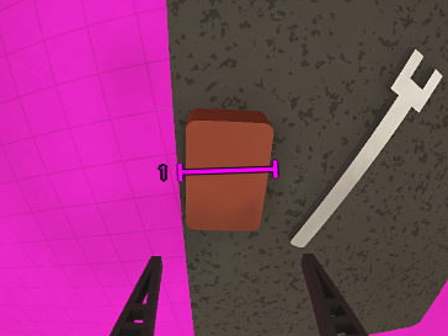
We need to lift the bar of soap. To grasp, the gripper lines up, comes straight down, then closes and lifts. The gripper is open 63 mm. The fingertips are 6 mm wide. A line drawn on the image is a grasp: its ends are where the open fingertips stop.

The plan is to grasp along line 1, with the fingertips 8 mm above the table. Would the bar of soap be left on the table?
No.
